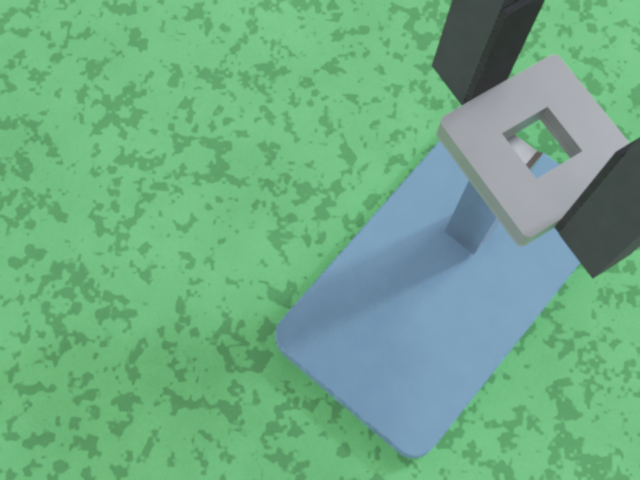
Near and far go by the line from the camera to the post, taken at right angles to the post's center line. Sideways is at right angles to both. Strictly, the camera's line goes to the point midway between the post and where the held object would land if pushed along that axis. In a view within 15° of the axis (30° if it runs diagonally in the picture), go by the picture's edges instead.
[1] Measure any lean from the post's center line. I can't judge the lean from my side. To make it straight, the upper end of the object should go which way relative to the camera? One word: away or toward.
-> toward
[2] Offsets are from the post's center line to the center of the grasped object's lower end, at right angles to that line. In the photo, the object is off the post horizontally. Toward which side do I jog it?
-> The left side
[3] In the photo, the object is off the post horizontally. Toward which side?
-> The right side
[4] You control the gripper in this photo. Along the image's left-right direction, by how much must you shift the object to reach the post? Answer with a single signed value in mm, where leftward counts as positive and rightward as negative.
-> +4.8 mm
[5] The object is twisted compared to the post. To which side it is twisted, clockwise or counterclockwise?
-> Clockwise
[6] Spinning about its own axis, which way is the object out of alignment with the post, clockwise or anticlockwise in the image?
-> It's out clockwise.
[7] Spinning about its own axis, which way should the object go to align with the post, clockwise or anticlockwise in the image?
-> It should go anticlockwise.
